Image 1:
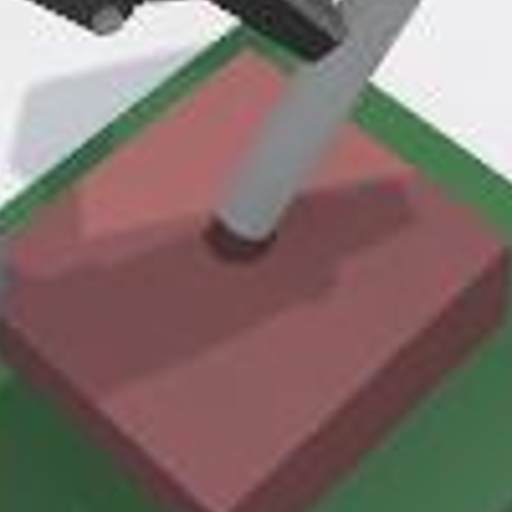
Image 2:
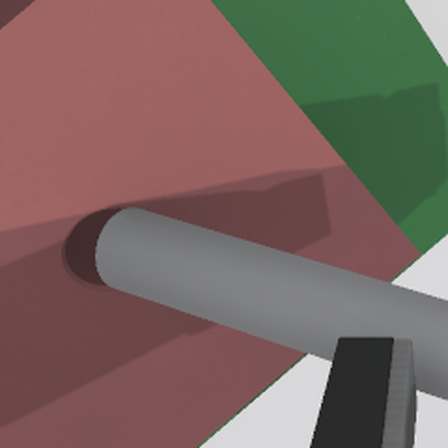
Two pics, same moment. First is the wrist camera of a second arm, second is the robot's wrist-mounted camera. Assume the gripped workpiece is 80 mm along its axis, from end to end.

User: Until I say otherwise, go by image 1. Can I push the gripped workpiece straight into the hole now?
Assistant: No. Swing the gripped workpiece's back end 31° left and 7° closer to the camera, pivoting on its leading end. Shift the gripped workpiece 1 mm left and 2 mm closer to the camera. Then push it straight in.
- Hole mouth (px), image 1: [240, 234]
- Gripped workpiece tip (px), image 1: [244, 215]
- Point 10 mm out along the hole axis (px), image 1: [235, 205]
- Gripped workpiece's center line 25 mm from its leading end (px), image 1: [299, 128]
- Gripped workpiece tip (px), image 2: [127, 248]
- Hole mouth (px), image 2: [112, 250]
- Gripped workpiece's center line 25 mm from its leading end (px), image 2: [264, 292]
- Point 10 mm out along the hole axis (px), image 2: [131, 285]
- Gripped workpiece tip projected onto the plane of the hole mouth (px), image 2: [121, 237]
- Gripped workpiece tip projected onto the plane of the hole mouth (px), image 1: [246, 225]
